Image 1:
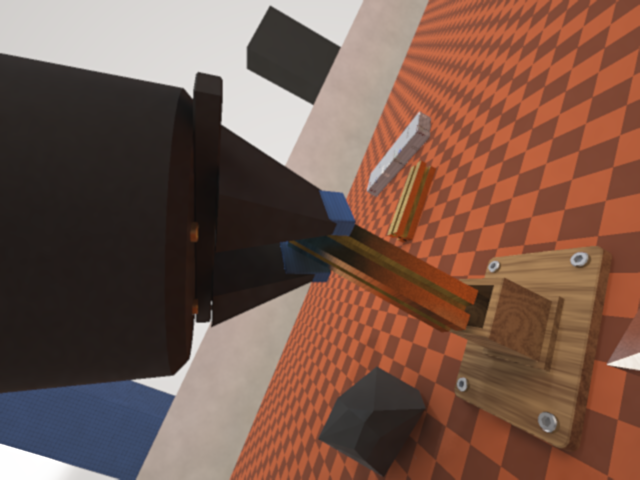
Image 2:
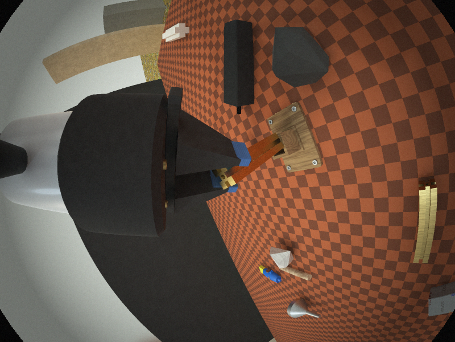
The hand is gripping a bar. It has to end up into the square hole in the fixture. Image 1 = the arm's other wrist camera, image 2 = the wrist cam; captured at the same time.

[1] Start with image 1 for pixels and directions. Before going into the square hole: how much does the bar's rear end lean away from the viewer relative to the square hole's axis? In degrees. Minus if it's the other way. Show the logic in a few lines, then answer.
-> If it were straight, the bar would be seen about 52° from end-on
It's seen about 65° from end-on
Its rear end leans 65 - 52 = 13° away from the viewer, so its tip points toward the viewer
So: 13

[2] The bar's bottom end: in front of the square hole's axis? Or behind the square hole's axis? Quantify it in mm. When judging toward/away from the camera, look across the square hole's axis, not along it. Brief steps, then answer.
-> Image 1: tip at (459, 312), square hole at (471, 305)
Image 2: tip at (274, 143), square hole at (276, 147)
Let g be the gap along the axis, d the offset away from image 1's camera, and s the offset downward in image 1
s ≈ 4.3 mm
In image 1 it looks 2.4 mm out along the axis: 0.78 g + 0.63 d - 0.01 s = 2.4
In image 2 it looks 0.5 mm out along the axis: 0.71 g - 0.68 d - 0.19 s = 0.5
Solving: g = 2.5 mm, d = 0.7 mm
So: Behind, 0.7 mm

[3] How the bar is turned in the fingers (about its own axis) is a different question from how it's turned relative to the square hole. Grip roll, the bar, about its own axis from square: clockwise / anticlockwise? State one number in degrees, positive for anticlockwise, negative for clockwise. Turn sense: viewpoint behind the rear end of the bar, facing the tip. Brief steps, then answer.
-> Across its tip, its midline runs from (452, 331) to (465, 294)
Square in the fingers, that would run from (458, 328) to (459, 297)
So it's rolled about 27° clockwise
So: -27

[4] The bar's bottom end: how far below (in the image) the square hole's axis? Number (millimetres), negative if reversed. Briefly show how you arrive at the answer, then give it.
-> Tip at (459, 312), square hole at (471, 305)
Gap along the axis ≈ 2.6 mm
Pushed straight in, it lands at (464, 315)
Its miss has a component of 11.9 px toward the bottom of the picture
Scale that way ≈ 2.77 px/mm
Offset = 11.9 / 2.77 = 4.3 mm
So: 4.3

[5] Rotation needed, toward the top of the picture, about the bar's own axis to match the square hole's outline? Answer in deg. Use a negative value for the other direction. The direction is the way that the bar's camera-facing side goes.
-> -7

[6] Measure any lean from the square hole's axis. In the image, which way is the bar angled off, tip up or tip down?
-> Tip down
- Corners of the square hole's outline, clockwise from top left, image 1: (461, 285), (494, 285), (482, 328), (450, 323)
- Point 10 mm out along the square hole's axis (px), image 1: (448, 294)
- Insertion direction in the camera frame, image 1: [0.90, 0.42, 0.15]
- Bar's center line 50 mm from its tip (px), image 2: (240, 165)
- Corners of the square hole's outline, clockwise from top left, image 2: (268, 141), (278, 136), (285, 153), (274, 156)
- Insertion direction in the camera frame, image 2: [0.82, -0.35, 0.44]
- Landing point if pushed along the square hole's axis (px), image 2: (276, 142)

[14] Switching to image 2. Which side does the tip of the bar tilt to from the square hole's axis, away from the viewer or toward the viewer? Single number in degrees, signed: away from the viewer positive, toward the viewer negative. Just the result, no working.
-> 12

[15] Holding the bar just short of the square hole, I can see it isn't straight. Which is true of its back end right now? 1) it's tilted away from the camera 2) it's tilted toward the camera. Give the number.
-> 2

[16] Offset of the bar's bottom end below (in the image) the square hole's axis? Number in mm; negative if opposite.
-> -4.0
